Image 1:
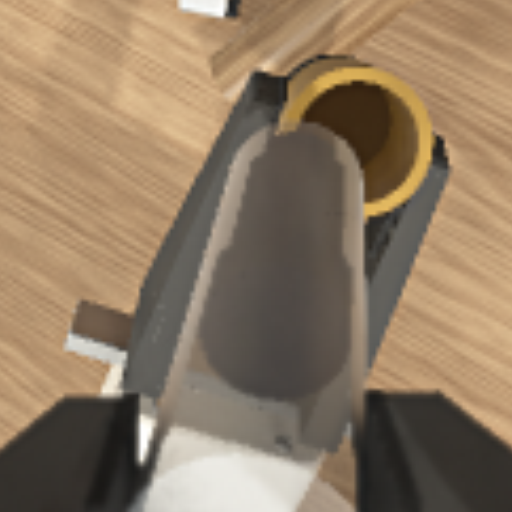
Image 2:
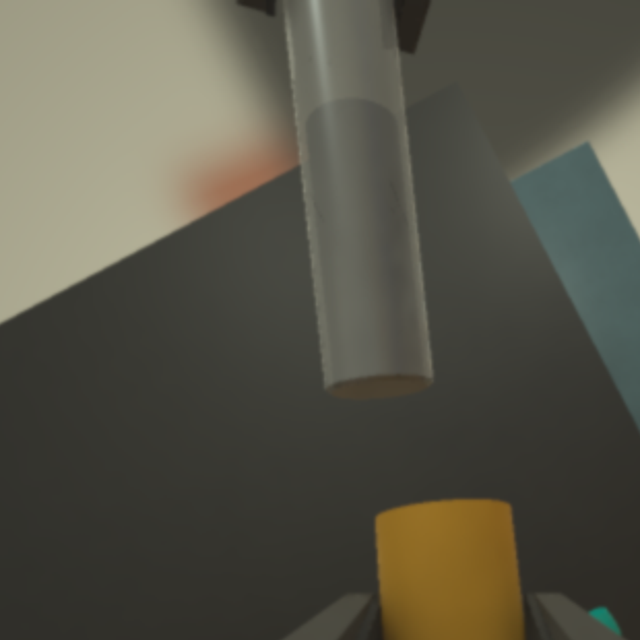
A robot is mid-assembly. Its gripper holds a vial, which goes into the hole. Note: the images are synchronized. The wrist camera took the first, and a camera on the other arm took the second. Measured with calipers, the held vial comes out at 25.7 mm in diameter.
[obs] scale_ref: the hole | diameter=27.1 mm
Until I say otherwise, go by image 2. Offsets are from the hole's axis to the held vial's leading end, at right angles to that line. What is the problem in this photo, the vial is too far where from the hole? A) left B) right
A

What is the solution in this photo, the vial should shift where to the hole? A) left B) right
B

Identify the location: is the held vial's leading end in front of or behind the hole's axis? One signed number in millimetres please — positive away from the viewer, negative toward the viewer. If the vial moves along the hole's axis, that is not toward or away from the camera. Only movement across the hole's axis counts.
-8.4

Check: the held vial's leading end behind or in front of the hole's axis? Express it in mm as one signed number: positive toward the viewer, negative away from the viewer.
8.4

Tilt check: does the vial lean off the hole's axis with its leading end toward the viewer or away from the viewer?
Away

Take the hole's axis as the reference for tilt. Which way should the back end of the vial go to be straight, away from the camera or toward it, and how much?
Away from the camera, 13 degrees.

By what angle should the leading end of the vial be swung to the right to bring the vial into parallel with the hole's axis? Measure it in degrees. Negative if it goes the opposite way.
-1

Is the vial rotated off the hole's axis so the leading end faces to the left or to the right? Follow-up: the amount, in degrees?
Right, 1 degree

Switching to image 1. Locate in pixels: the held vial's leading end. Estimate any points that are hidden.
(296, 183)

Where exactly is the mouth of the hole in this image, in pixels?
(357, 143)

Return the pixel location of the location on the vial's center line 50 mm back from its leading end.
(280, 297)

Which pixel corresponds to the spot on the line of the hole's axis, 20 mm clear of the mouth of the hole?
(366, 154)

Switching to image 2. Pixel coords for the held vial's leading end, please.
(380, 390)

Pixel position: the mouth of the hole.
(443, 513)

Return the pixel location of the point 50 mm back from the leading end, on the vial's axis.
(357, 180)

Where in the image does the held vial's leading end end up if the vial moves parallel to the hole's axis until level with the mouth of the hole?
(389, 512)

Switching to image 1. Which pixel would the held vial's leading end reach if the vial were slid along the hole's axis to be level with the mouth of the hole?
(290, 162)
